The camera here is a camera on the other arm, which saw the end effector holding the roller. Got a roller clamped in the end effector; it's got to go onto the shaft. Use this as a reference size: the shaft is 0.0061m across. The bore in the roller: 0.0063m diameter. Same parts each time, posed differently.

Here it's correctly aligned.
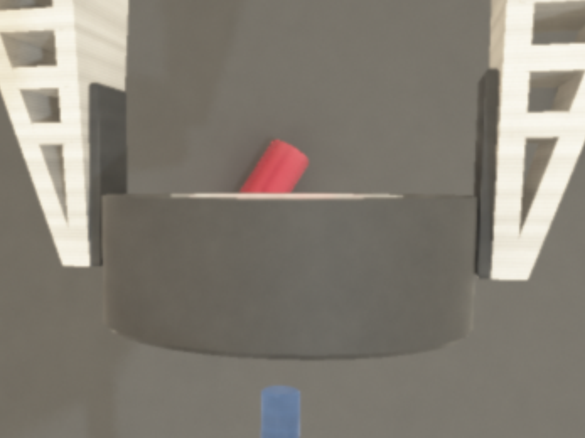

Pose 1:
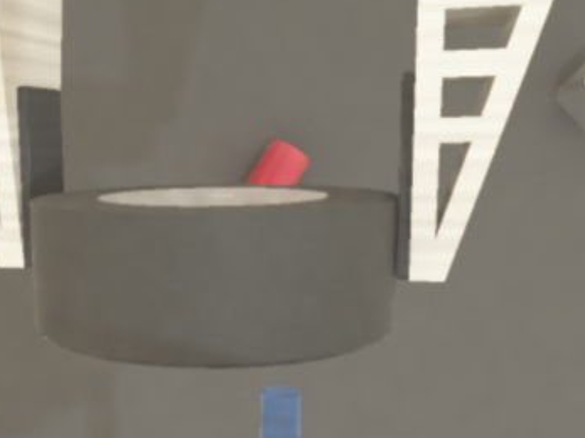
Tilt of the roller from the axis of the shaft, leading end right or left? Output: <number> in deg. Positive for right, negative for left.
1

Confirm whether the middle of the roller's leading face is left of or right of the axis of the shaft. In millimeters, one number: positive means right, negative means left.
-10.7

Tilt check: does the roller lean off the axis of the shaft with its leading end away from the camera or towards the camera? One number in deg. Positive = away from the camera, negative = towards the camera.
3
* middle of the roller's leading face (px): (213,320)
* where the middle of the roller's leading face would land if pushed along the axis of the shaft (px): (212,386)
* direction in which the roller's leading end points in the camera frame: [0.02, 0.99, 0.17]

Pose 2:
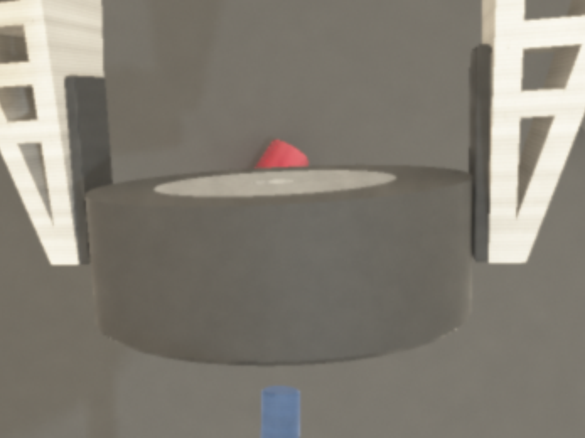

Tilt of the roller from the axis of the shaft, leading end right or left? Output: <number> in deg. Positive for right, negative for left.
3

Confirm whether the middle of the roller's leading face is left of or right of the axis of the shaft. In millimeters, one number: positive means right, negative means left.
-0.7

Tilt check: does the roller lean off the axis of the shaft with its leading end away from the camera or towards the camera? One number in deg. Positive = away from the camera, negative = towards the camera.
5
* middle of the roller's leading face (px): (277,310)
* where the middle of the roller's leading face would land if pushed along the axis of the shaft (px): (276,393)
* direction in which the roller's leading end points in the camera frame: [0.06, 0.98, 0.19]

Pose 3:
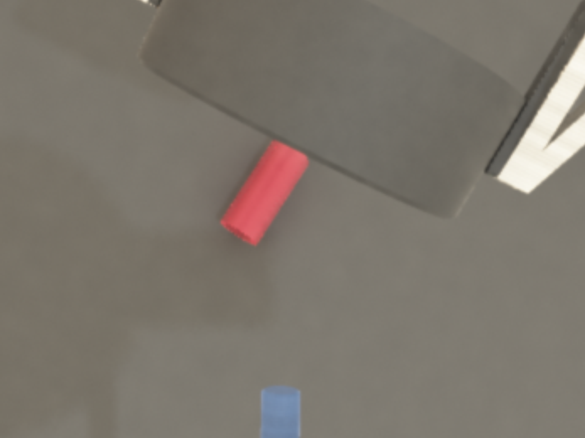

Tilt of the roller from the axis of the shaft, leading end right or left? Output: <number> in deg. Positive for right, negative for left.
-27

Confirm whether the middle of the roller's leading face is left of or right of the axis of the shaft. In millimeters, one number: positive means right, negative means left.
1.3

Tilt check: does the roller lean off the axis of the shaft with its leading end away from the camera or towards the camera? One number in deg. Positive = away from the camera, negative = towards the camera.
6
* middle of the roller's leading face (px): (292,137)
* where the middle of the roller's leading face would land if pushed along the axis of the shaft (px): (288,380)
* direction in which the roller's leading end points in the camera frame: [-0.44, 0.86, 0.25]

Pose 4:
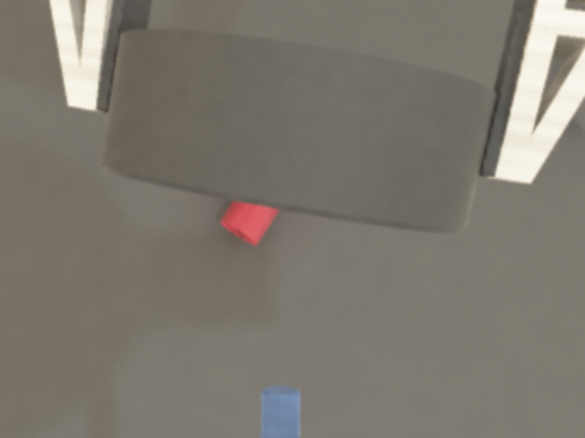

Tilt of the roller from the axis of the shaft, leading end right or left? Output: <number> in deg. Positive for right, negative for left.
-10

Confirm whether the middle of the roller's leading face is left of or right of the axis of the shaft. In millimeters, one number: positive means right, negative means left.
-0.9

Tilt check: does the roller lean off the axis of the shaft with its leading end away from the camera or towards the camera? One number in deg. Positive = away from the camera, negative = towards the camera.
2
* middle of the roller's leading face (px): (277,197)
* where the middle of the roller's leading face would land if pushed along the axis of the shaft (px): (274,388)
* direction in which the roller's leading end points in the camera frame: [-0.17, 0.97, 0.16]

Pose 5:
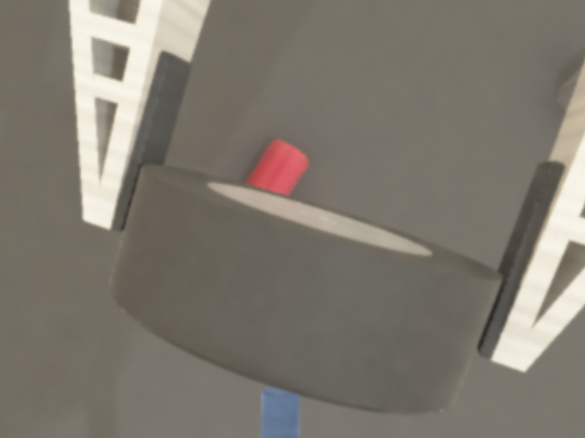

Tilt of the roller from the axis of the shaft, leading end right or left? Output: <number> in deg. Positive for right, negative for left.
-17

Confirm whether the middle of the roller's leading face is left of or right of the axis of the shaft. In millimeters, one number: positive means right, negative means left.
-0.5

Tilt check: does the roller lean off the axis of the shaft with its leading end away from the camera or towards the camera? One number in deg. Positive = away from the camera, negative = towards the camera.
3
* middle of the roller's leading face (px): (278,336)
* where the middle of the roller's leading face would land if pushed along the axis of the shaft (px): (277,388)
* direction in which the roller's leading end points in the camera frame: [-0.28, 0.94, 0.20]

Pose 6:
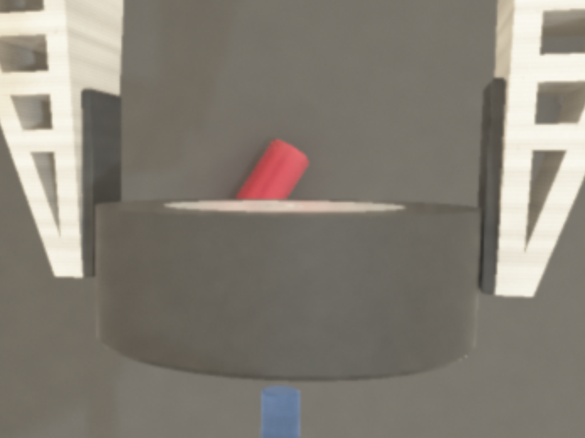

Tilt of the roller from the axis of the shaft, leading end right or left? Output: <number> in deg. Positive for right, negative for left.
0

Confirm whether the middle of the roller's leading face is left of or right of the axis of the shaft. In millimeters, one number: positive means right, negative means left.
-0.3

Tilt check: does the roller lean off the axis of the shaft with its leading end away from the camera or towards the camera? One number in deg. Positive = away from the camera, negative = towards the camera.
1
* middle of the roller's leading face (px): (279,335)
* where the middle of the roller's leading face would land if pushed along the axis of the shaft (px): (278,395)
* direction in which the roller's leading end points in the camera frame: [0.00, 0.99, 0.12]

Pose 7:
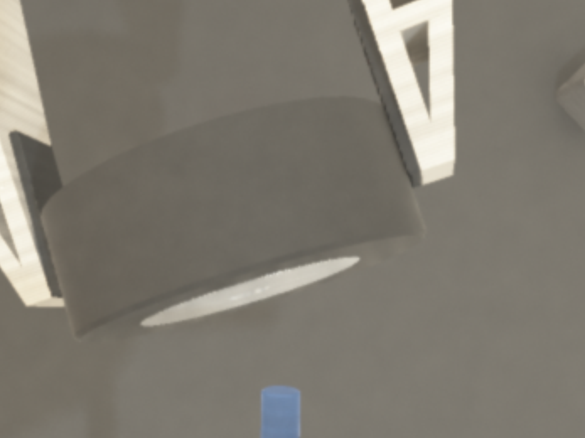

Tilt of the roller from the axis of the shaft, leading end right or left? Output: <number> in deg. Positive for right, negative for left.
18

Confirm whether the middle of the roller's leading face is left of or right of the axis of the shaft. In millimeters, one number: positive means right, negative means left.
-5.1

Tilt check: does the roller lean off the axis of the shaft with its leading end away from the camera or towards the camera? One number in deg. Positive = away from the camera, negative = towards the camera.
-13
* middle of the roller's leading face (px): (249,293)
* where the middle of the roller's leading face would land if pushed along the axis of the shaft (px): (248,390)
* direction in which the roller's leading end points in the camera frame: [0.28, 0.95, -0.15]
